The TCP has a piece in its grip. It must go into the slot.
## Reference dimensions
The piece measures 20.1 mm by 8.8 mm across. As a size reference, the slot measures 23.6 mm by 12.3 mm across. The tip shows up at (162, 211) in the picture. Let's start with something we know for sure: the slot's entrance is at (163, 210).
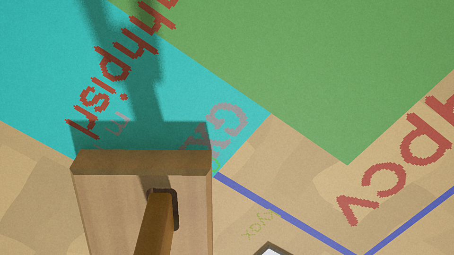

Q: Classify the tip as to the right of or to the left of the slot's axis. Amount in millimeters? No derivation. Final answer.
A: 0.4 mm left

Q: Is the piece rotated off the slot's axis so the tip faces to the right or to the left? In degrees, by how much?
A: 0.1° right

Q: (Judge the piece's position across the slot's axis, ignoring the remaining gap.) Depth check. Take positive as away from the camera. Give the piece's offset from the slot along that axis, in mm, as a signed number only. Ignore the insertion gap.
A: -1.4

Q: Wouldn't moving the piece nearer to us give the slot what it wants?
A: No
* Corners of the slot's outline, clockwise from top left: (145, 187), (176, 187), (179, 231), (150, 231)
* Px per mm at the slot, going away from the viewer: 1.8
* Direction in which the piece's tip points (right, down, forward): [0.00, -0.50, 0.87]
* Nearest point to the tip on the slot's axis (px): (162, 213)
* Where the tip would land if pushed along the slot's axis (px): (162, 207)
